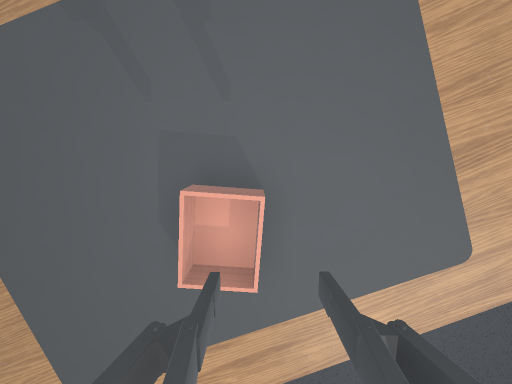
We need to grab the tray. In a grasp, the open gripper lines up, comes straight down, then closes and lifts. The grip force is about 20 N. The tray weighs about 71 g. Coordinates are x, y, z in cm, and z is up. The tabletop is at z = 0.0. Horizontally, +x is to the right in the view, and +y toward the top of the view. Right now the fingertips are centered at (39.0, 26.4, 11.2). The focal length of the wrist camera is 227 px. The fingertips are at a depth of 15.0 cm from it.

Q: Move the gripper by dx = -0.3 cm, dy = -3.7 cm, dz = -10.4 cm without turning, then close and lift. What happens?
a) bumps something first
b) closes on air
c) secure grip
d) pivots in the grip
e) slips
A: a

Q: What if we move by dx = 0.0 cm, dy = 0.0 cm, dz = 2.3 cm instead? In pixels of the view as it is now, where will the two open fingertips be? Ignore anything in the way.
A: (214, 307) and (330, 306)

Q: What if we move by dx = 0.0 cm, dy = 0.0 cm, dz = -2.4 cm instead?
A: (225, 266) and (309, 266)
